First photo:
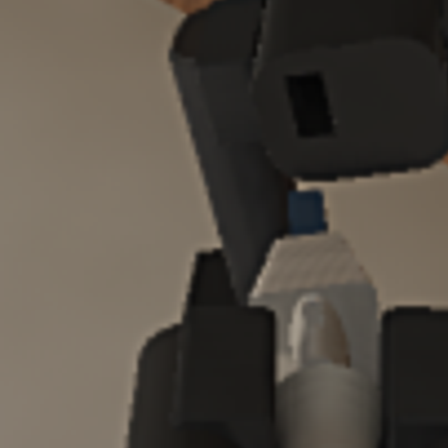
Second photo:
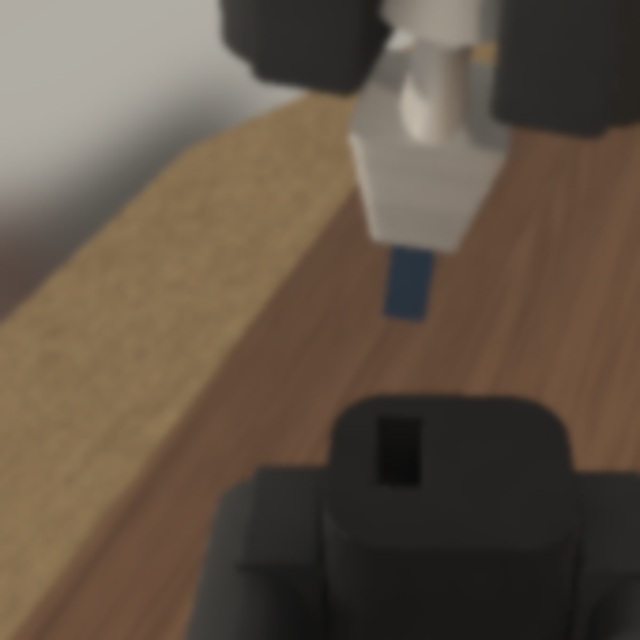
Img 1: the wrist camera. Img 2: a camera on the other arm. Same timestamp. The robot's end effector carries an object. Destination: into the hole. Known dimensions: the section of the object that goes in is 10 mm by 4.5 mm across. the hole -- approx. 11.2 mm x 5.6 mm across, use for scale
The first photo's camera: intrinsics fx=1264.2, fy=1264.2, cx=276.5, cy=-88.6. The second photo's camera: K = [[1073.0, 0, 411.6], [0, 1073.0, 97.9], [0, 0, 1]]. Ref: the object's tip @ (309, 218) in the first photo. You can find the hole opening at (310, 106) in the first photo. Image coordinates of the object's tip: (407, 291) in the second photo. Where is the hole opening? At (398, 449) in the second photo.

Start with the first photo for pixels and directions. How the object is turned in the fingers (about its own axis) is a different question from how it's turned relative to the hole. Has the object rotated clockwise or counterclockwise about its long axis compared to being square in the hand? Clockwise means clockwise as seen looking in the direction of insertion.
Counterclockwise

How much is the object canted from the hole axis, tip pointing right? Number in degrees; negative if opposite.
-7

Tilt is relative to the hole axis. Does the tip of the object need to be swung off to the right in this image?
Yes.

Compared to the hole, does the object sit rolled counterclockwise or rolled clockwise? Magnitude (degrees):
4° clockwise

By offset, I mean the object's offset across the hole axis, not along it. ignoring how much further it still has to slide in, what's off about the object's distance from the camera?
it's too far

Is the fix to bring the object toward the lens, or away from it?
Toward the lens, 1.2 mm.

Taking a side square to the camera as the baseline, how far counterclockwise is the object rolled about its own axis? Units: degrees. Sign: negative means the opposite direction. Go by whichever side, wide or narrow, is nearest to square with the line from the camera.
4
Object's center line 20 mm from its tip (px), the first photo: (318, 328)
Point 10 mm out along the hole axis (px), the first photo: (306, 146)
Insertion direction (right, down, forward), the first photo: [0.08, -0.43, 0.90]
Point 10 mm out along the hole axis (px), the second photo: (398, 384)
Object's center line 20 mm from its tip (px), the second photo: (431, 130)
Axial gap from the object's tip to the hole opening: 24.3 mm
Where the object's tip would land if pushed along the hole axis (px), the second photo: (407, 459)
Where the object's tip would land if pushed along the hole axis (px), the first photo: (319, 113)

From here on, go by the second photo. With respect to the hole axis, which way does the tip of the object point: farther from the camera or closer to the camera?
Farther
